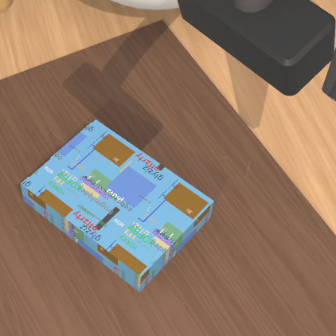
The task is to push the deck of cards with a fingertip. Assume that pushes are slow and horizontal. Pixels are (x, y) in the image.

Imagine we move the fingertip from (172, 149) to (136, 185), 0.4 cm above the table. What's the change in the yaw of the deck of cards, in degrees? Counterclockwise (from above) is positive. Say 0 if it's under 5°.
0
